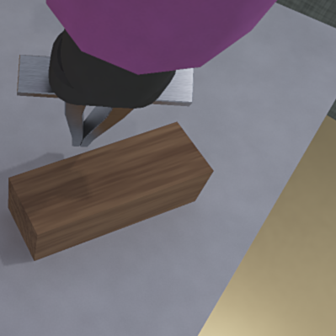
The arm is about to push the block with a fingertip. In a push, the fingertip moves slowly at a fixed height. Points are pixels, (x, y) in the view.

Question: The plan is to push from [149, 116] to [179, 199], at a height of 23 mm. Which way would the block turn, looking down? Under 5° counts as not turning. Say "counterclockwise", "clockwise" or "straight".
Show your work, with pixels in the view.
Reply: In the view, it goes mostly down.
The center of mass is at [107, 190]. Projected to the push's height, it's at [108, 186].
The push's line passes right of the center of mass.
Pushing down, right of the center of mass, turns it clockwise.
Answer: clockwise
